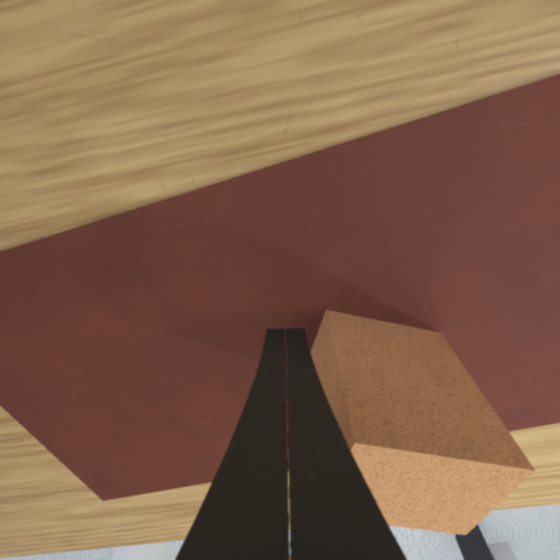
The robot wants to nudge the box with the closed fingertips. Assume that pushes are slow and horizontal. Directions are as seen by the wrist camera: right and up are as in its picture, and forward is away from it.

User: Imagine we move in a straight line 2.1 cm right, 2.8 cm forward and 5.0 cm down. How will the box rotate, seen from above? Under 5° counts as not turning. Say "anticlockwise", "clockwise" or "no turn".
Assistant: anticlockwise
